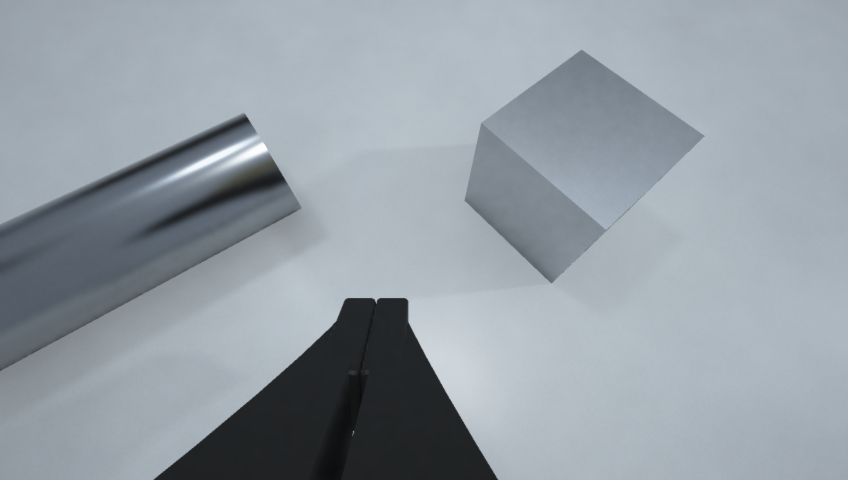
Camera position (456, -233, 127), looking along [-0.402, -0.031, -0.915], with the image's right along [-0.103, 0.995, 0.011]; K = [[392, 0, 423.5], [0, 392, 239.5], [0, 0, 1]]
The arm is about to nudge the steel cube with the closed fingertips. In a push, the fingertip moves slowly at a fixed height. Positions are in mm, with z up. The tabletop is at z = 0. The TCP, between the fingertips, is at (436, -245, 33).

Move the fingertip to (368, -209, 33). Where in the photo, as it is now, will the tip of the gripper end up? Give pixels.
(526, 112)

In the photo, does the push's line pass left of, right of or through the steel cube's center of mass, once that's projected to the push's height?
Left of it

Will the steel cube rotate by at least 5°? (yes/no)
yes

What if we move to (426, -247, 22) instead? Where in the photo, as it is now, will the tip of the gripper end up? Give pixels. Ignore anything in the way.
(379, 293)

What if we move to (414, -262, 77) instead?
(270, 112)

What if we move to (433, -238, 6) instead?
(408, 331)

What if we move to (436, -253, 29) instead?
(347, 320)

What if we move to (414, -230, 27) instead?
(444, 252)

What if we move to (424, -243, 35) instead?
(393, 270)
